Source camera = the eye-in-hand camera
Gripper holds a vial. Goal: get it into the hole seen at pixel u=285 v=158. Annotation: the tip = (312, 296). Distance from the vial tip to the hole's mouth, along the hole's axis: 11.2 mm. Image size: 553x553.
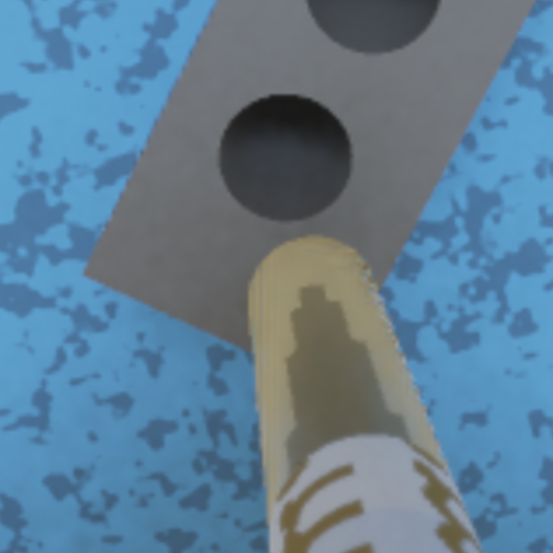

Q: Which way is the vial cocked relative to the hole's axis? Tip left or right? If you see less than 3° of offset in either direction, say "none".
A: left
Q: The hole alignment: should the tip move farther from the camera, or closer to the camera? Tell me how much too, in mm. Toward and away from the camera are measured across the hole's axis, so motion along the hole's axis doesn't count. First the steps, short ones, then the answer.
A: Tip at (312, 296), hole at (285, 158)
Gap along the axis ≈ 11.2 mm
Pushed straight in, it lands at (317, 251)
Its miss has a component of 88.2 px farther from the camera
Scale that way ≈ 10.21 px/mm
Offset = 88.2 / 10.21 = 8.6 mm
=> 8.6 mm closer
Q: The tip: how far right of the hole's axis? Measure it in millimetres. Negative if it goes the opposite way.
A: 4.2
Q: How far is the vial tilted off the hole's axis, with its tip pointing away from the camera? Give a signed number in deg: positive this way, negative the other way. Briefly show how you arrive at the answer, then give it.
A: If it were straight, the vial would be seen about 22° from end-on
It's seen about 15° from end-on
Its tail end leans 22 - 15 = 7° closer to the camera, so its tip points farther from the camera
=> 7
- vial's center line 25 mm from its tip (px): (332, 382)
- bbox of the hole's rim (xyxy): [218, 93, 352, 221]
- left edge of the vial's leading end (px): (255, 290)
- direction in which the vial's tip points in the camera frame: [-0.15, -0.09, 0.99]
